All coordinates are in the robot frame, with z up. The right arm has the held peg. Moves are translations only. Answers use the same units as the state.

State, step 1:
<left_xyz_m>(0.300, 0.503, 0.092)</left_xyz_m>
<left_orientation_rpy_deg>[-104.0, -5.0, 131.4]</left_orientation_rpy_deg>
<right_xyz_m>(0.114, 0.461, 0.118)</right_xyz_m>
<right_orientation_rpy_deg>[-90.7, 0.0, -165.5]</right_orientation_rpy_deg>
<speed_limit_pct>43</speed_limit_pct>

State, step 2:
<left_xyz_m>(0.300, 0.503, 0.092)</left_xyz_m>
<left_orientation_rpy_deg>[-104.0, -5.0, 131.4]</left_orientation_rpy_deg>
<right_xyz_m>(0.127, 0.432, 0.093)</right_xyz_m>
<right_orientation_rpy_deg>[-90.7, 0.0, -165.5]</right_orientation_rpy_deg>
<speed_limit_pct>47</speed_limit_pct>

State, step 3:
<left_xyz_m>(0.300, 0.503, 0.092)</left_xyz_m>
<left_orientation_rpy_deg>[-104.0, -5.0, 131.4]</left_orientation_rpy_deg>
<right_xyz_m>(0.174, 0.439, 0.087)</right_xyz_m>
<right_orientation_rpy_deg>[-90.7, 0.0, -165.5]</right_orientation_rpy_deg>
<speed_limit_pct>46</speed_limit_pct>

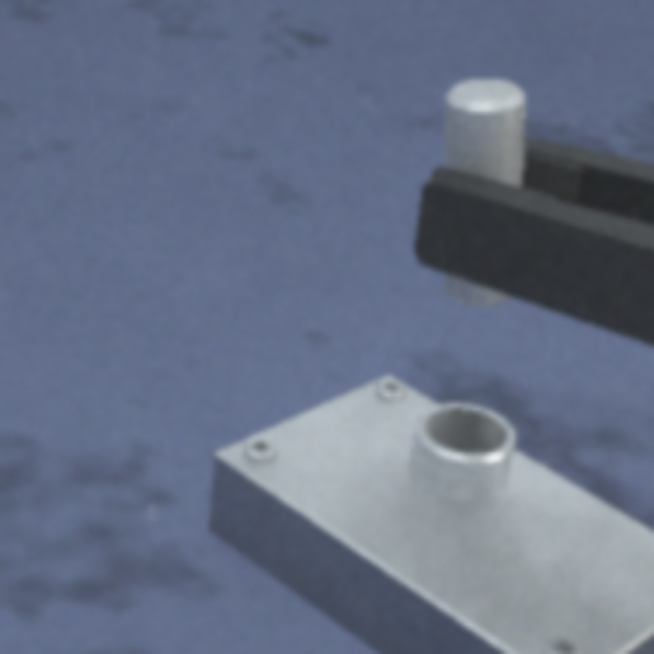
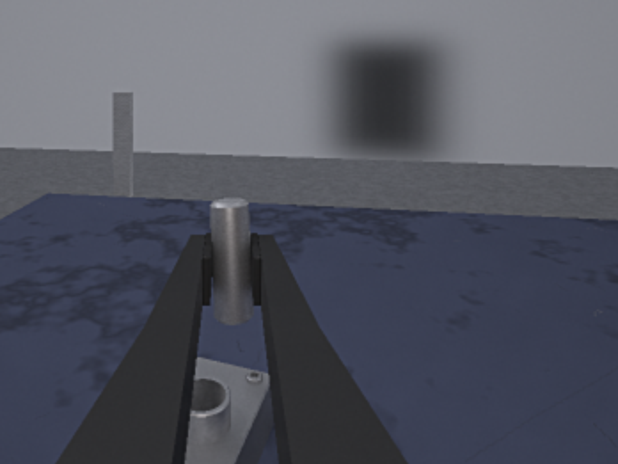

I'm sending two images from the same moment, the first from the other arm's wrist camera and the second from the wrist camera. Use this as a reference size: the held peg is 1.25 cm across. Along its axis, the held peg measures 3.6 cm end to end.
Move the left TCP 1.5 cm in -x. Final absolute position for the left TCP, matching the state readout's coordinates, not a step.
(0.285, 0.503, 0.092)
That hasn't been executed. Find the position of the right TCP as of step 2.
(0.127, 0.432, 0.093)
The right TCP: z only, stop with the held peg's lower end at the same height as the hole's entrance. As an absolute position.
(0.174, 0.439, 0.066)
